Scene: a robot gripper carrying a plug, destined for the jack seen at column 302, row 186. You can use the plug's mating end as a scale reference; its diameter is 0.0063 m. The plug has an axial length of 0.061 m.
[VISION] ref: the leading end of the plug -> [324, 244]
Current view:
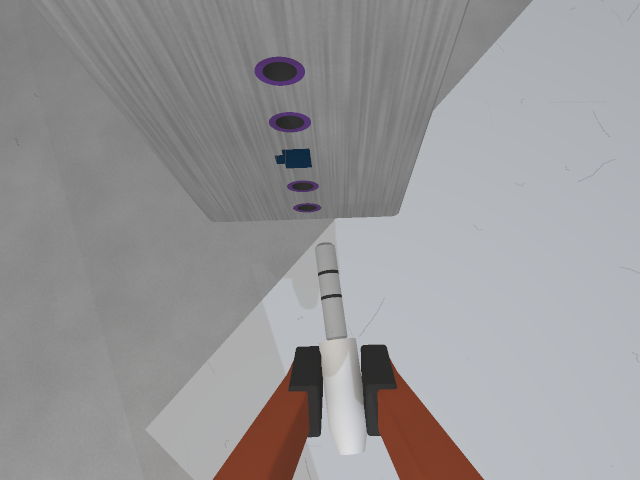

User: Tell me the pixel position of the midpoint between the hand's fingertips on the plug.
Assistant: [341, 367]
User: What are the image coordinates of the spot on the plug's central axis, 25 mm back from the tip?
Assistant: [335, 324]
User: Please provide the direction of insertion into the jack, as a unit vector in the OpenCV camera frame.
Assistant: [-0.02, -0.97, 0.26]
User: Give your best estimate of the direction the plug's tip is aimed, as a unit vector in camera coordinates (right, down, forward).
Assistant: [-0.12, -0.95, 0.28]
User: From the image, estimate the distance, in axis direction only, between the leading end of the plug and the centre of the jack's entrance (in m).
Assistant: 0.0154 m
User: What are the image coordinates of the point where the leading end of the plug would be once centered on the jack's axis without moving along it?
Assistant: [303, 235]
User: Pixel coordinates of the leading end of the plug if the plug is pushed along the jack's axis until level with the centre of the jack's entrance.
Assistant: [323, 197]
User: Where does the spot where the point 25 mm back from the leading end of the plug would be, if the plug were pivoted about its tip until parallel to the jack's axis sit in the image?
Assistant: [326, 325]
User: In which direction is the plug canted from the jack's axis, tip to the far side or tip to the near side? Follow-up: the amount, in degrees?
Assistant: Far side, 2°
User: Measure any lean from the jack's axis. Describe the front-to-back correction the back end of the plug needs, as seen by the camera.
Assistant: Leaning away from the camera
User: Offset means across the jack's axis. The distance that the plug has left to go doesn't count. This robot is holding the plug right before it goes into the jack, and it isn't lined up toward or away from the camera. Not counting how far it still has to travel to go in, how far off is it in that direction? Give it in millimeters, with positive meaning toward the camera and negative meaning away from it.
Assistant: -10.6 mm
